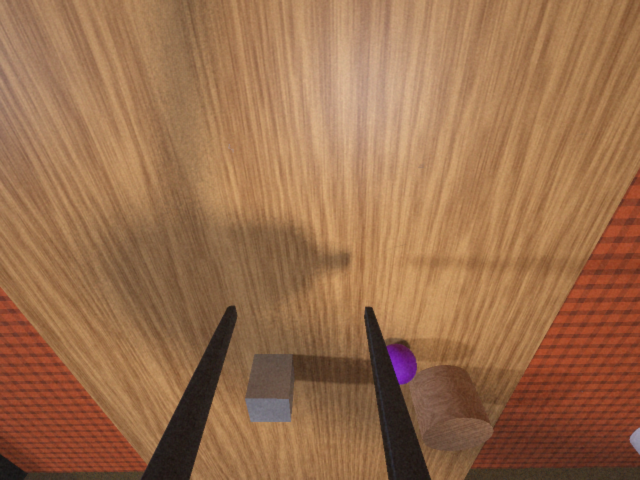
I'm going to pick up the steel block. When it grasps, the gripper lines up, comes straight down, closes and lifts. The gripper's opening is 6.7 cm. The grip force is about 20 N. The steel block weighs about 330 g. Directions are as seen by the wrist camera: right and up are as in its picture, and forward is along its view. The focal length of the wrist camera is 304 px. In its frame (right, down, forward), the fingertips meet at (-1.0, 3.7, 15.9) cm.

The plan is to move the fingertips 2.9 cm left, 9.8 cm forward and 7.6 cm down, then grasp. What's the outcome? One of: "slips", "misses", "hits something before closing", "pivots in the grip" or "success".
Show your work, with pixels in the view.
Open fingertips: (233, 374) and (313, 374)
Their height above the table: 0.9 cm
Way in: clear.
The fingers overlap it by 2.9 cm from their tips.
Width at the pads: 3.1 cm
Once gripped, the pads press on it head-on.
Weight: about 330 g
Center of mass: (272, 387), 0.2 cm horizontally from the middle of where it's gripped
The pads can hold that.
Answer: success
